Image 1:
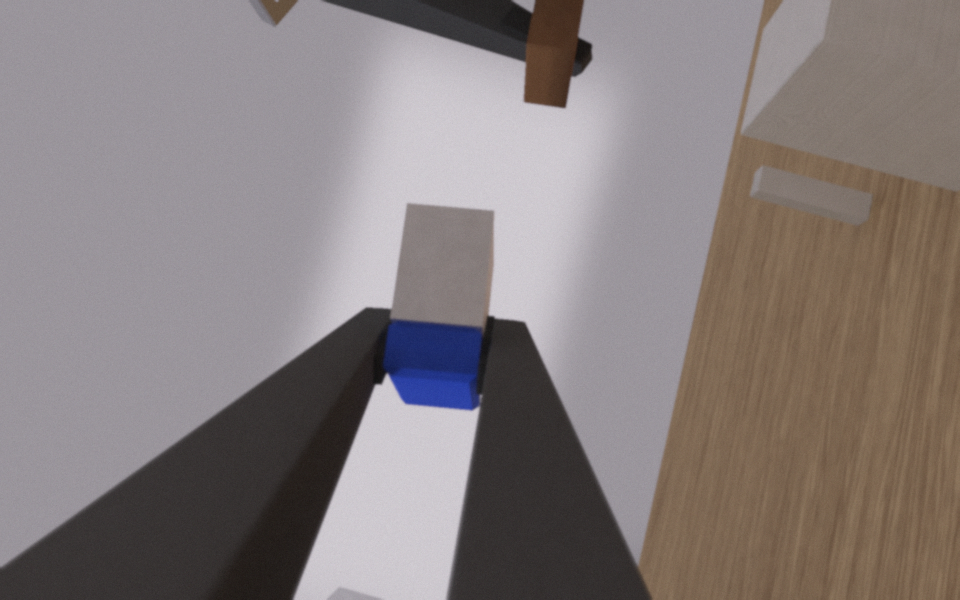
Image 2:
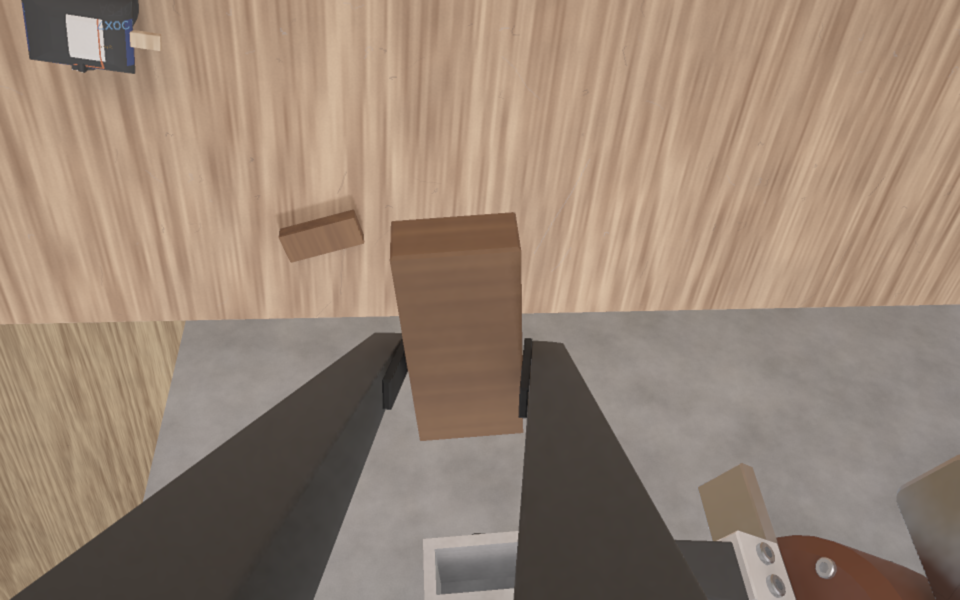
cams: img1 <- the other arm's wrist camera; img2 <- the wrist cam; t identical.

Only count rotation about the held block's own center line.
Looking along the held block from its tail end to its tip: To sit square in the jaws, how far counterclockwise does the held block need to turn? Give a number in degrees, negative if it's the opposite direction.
-8.8

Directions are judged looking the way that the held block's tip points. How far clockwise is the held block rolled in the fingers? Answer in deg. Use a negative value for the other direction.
-8.8

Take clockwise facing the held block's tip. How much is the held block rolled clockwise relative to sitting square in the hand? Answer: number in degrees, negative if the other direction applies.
8.8
